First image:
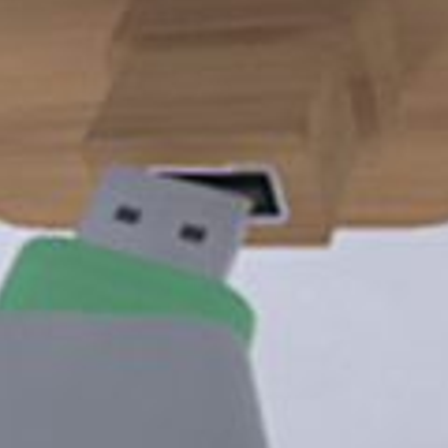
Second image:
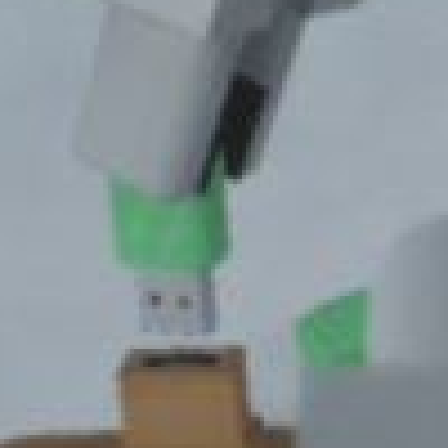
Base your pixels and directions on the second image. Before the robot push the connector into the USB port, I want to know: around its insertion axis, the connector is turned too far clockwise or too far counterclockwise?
Too far clockwise
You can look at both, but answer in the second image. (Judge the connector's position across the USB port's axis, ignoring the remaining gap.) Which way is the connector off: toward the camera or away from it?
Away from the camera, 3.2 mm.
